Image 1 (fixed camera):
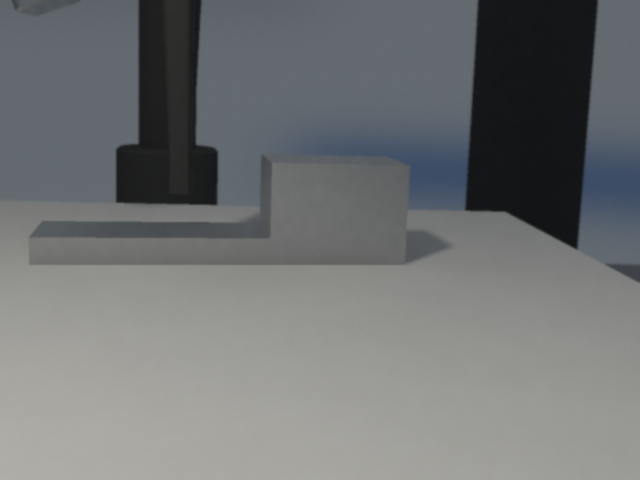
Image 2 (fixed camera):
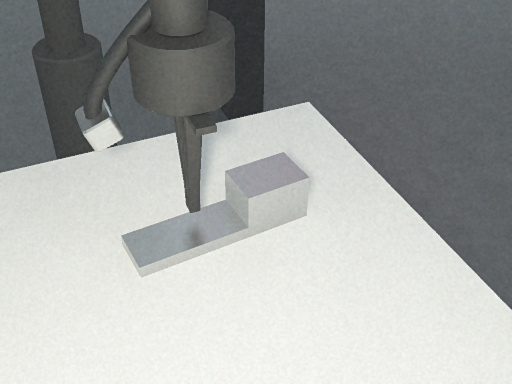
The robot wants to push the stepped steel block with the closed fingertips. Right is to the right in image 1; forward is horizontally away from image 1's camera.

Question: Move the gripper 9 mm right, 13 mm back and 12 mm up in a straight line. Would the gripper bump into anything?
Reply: No
